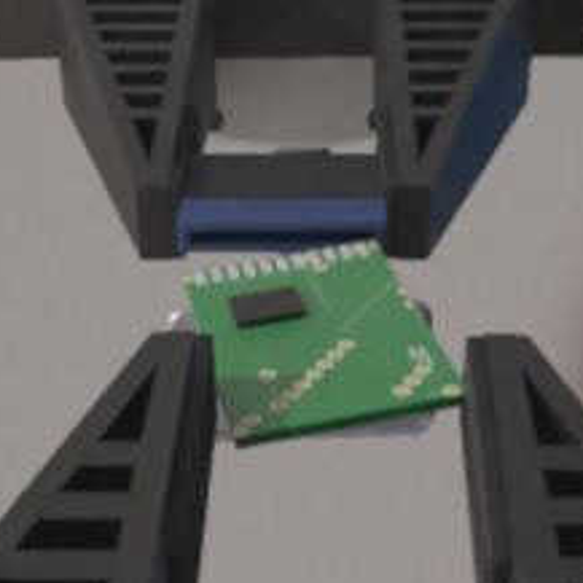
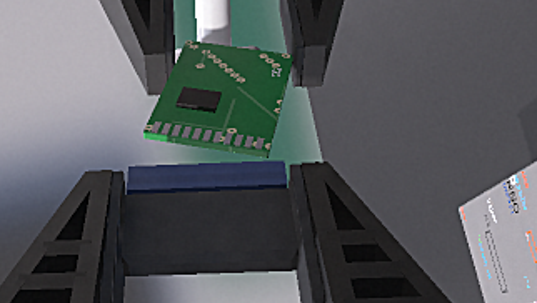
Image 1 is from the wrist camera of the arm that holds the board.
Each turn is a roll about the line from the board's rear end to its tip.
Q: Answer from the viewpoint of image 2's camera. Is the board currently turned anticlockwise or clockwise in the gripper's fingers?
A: clockwise

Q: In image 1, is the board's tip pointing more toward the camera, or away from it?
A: away

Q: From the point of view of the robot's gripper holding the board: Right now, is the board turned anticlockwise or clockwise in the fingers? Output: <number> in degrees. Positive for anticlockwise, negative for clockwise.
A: 4.4

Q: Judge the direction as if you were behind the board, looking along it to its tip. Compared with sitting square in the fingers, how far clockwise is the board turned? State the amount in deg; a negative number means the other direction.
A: -4.4

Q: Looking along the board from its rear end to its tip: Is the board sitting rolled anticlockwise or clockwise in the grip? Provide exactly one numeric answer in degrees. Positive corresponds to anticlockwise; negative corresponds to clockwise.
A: 4.4
